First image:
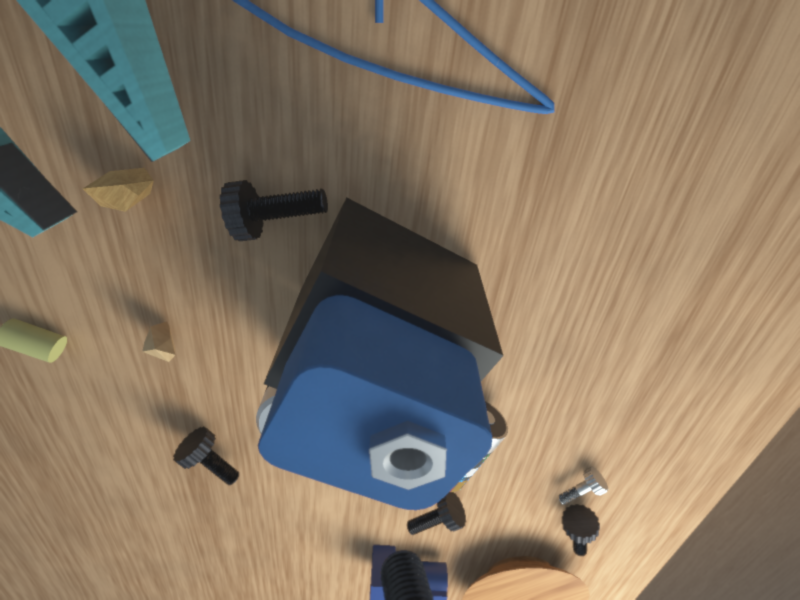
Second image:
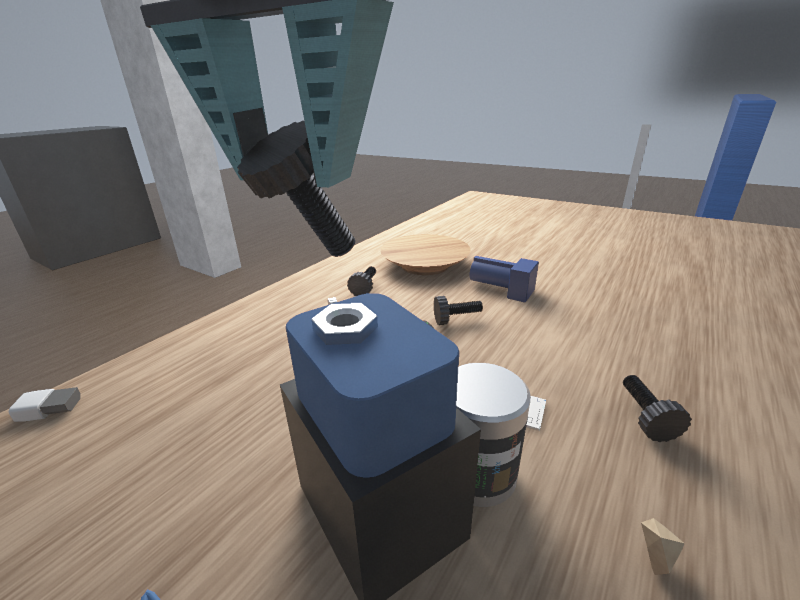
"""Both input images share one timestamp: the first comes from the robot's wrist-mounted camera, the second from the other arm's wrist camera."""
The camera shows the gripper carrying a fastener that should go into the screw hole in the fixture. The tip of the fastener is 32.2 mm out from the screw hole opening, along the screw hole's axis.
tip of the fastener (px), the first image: [401, 569]
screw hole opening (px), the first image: [408, 464]
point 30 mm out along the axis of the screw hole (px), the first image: [408, 558]
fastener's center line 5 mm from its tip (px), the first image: [404, 582]
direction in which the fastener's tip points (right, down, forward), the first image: [-0.16, -0.09, 0.98]
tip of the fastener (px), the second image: [342, 246]
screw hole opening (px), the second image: [344, 317]
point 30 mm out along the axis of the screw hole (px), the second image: [337, 252]
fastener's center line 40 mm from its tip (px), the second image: [284, 161]
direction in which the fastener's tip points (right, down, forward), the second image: [0.40, 0.61, 0.69]
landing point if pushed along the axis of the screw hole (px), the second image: [349, 316]
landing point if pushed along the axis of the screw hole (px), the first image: [402, 466]
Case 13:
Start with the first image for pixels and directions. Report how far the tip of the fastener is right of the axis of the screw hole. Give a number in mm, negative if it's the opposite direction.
-1.8
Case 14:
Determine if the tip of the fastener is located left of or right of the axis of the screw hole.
left
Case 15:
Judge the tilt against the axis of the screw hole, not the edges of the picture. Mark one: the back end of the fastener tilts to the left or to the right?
right
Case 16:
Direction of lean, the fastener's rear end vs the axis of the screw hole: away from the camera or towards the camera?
towards
